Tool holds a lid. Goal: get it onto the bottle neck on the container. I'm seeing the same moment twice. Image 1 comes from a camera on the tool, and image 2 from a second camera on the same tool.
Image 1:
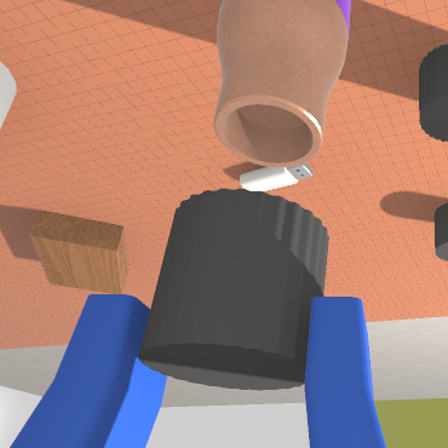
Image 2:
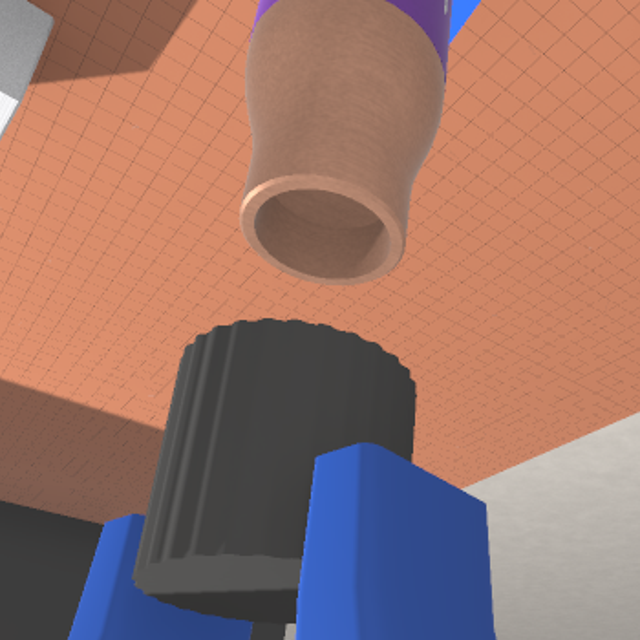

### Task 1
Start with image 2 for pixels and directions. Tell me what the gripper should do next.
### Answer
It's lined up and straight, so push it straight on.
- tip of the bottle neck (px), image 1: [268, 135]
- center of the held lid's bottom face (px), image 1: [253, 231]
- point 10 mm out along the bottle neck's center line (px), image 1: [263, 169]
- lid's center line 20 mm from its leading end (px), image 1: [239, 315]
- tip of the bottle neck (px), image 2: [323, 237]
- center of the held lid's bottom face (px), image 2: [301, 384]
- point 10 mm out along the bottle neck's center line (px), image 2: [315, 287]
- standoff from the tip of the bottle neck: 27.3 mm
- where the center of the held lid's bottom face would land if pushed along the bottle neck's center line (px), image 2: [324, 237]
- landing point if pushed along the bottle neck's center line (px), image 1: [268, 135]
